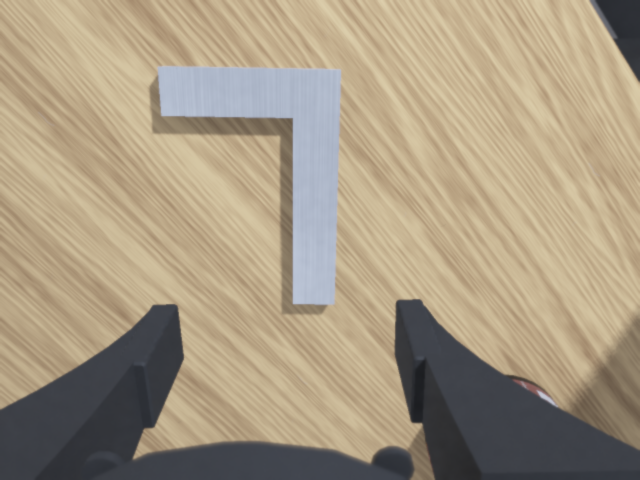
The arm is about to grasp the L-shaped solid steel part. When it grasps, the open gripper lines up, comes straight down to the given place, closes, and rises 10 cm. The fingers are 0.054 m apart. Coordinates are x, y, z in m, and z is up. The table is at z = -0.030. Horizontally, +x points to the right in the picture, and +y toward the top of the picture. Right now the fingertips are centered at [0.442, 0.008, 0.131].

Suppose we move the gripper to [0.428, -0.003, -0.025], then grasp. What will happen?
A finger hits the L-shaped solid steel part on the way in.

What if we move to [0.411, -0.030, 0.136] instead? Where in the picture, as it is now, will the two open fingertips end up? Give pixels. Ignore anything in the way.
[71, 466] and [273, 462]

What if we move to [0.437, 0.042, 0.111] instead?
[167, 182] and [370, 178]

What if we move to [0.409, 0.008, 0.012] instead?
[171, 204] and [288, 201]
